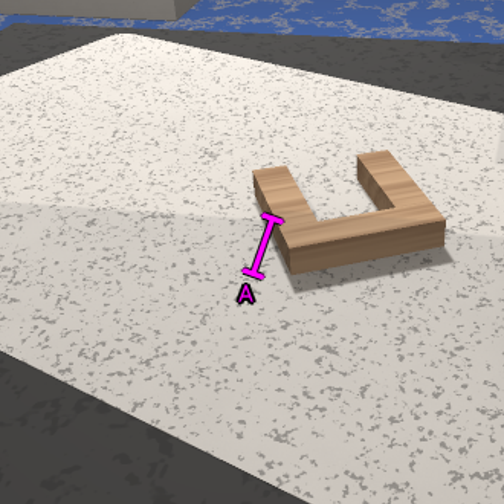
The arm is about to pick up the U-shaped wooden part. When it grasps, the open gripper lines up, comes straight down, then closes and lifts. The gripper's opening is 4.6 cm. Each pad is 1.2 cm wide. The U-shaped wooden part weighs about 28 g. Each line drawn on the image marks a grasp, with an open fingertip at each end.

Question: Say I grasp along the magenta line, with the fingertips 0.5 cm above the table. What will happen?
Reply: A finger hits the U-shaped wooden part on the way in.
